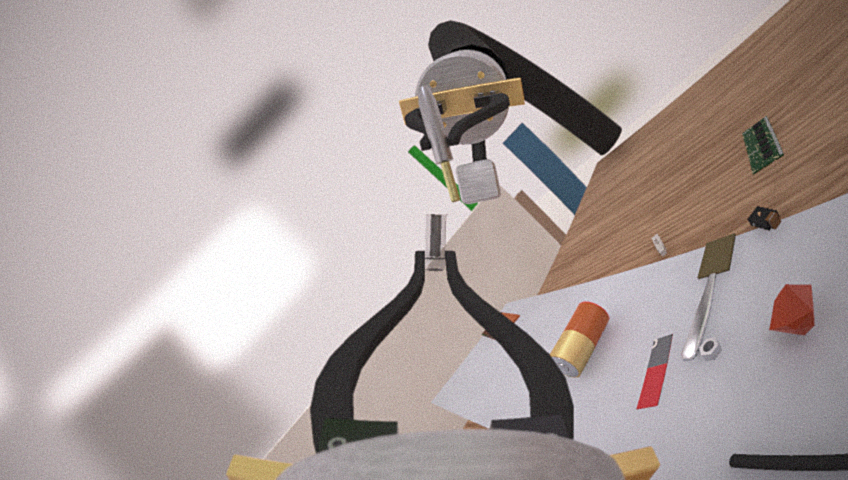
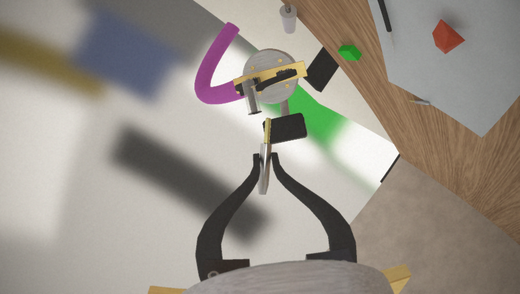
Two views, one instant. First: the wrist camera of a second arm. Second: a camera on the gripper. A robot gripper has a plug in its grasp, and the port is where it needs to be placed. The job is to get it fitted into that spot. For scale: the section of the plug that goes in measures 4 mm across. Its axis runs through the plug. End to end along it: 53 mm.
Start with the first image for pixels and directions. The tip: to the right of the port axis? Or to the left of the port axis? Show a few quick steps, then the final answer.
Tip at [456, 201], port at [436, 214]
Gap along the axis ≈ 5.6 mm
Pushed straight in, it lands at [455, 215]
Its miss has a component of 19.3 px right
Scale that way ≈ 2.34 px/mm
Offset = 19.3 / 2.34 = 8.2 mm
=> right

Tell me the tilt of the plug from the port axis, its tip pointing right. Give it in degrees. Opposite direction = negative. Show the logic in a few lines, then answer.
Tip at [456, 201]
50 mm back along its center line: [425, 94]
If it were straight, that would be at [458, 89]
The difference has a component of 33.6 px left
At about 2.27 px/mm, that's 33.6 / 2.27 = 14.8 mm
Its tail end leans asin(14.8 / 50) = 17° that way, so its tip points right
=> 17
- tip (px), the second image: [268, 118]
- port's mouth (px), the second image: [254, 112]
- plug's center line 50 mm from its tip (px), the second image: [262, 189]
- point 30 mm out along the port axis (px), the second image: [264, 154]
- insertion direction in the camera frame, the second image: [-0.22, -0.97, 0.03]
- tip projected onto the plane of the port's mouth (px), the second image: [266, 110]

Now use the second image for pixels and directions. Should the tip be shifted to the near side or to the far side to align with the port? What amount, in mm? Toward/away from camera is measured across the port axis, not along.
Unclear from this view: somewhere between 5.0 mm to the near side and 6.0 mm to the far side. I'd look again from closer, or from another side.
